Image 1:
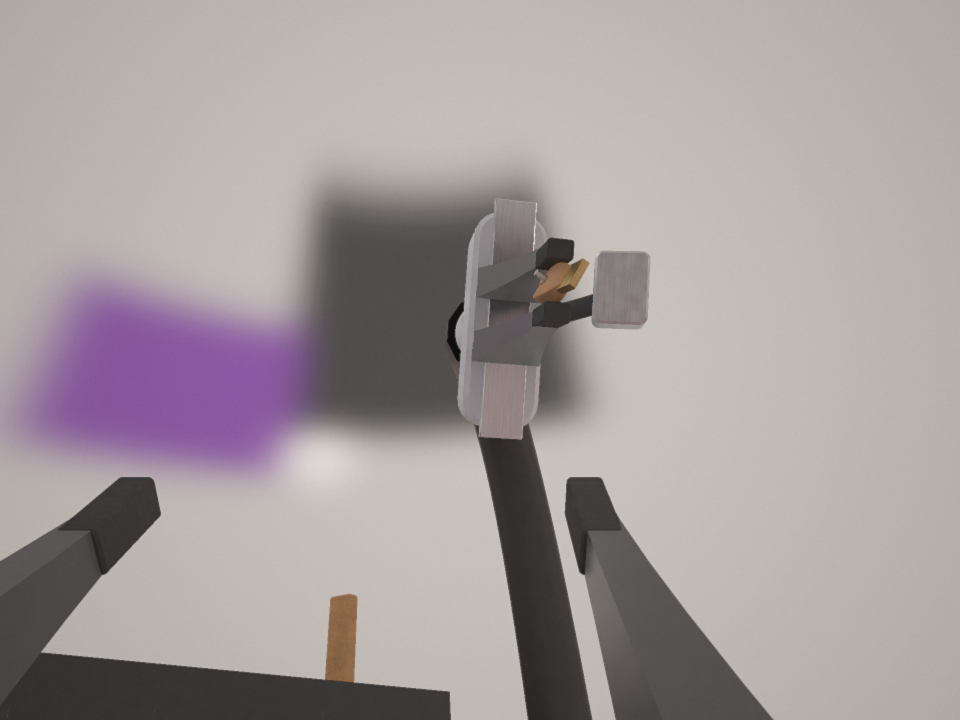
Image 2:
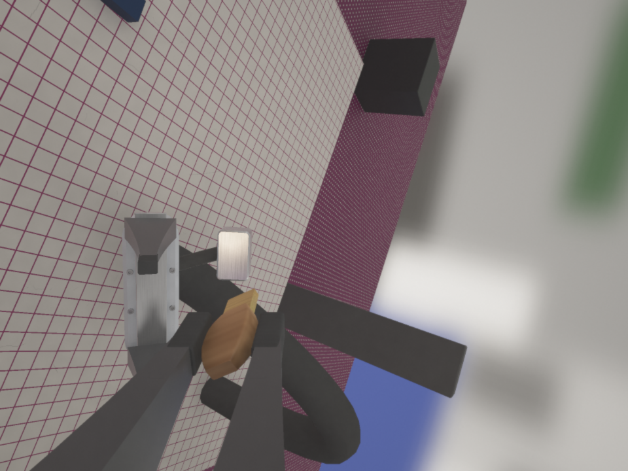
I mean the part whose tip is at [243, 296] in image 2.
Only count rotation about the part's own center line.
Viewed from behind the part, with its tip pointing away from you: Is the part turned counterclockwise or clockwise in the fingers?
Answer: Counterclockwise
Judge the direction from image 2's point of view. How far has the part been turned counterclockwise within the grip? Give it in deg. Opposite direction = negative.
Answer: +27.2
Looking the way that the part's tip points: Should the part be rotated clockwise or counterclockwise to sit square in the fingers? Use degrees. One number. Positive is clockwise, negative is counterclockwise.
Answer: +27.2
